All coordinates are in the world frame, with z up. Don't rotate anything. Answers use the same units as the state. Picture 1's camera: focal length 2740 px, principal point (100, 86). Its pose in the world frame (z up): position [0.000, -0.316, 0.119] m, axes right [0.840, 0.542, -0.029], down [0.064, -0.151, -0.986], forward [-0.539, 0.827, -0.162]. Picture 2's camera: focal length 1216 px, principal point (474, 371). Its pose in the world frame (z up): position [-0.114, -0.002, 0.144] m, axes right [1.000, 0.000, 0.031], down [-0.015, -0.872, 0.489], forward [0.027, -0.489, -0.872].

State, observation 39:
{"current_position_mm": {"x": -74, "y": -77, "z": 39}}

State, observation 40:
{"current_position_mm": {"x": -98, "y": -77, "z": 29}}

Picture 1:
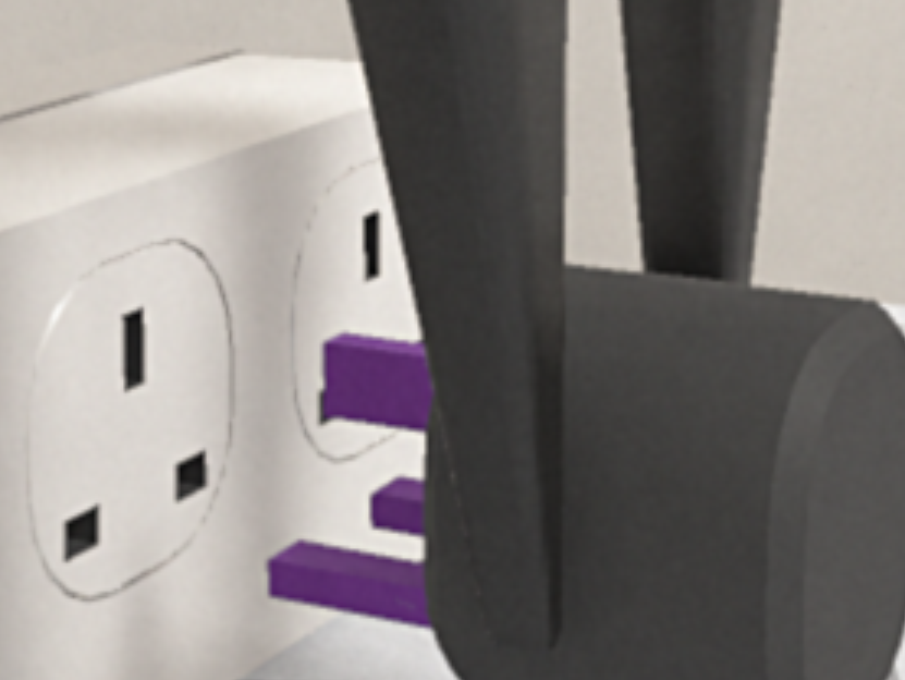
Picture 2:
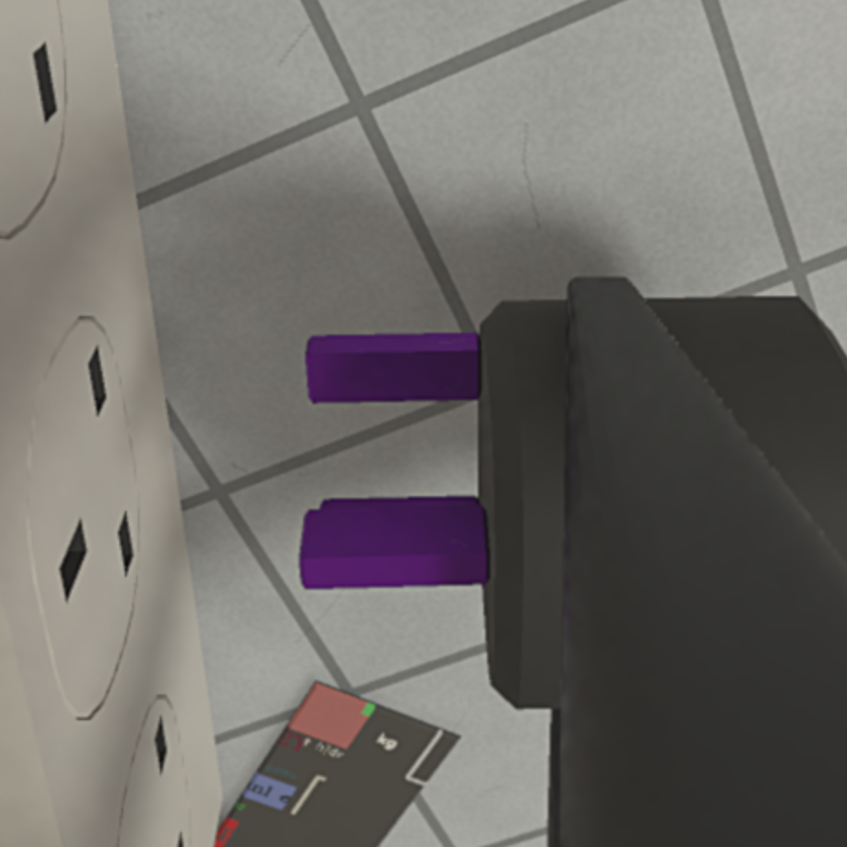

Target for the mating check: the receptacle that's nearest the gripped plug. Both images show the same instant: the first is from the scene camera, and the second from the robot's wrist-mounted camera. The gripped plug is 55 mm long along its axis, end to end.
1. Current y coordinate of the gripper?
-77 mm

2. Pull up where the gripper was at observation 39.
{"x": -74, "y": -77, "z": 39}
